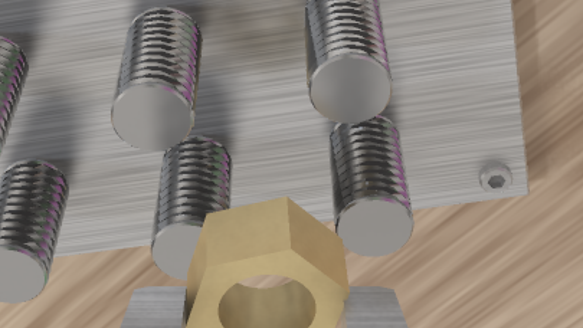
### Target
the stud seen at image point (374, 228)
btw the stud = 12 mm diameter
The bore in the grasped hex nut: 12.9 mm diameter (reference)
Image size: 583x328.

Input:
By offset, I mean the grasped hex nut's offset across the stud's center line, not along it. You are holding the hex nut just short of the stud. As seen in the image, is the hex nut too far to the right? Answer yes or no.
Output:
No
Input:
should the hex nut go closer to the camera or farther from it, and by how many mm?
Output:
farther from the camera, 4 mm
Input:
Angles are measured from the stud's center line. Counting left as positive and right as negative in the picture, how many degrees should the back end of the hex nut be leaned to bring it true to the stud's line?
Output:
2.6°
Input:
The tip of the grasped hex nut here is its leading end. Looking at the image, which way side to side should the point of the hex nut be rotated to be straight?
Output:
Right
